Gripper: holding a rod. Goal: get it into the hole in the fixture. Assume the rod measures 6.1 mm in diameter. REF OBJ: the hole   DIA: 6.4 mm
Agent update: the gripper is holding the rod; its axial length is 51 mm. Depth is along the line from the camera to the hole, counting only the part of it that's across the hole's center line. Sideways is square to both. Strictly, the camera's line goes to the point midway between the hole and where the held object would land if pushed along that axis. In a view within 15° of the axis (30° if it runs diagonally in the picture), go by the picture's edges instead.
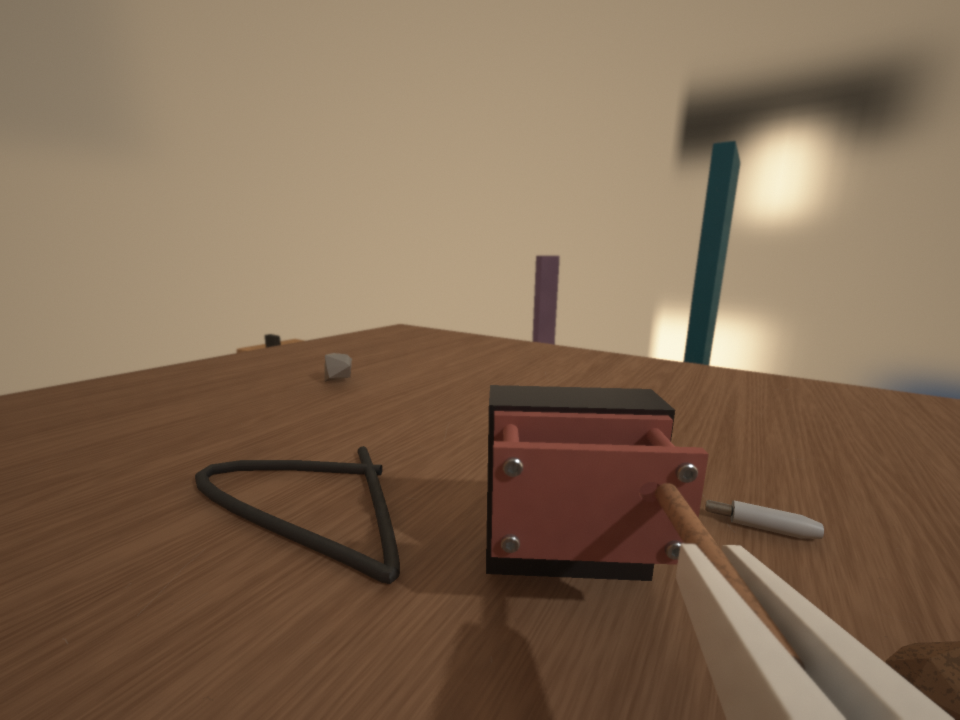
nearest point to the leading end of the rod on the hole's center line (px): [651, 492]
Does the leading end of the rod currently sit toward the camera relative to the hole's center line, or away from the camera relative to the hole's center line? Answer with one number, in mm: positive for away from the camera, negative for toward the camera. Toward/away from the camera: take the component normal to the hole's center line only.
+2.5
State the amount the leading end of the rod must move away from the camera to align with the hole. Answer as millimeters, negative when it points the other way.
-2.5
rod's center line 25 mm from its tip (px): [707, 555]
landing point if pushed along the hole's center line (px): [665, 492]
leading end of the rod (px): [666, 493]
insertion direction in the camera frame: [0.04, -0.25, 0.97]
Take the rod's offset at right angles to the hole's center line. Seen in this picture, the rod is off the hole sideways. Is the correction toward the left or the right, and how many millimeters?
Toward the left, 3.4 mm
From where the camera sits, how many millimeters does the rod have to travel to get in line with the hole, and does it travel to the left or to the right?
3.4 mm, to the left
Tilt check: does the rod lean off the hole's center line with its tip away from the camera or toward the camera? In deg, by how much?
away, 1°
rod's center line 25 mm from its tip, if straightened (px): [710, 556]
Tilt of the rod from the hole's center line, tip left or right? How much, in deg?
right, 1°
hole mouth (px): [650, 492]
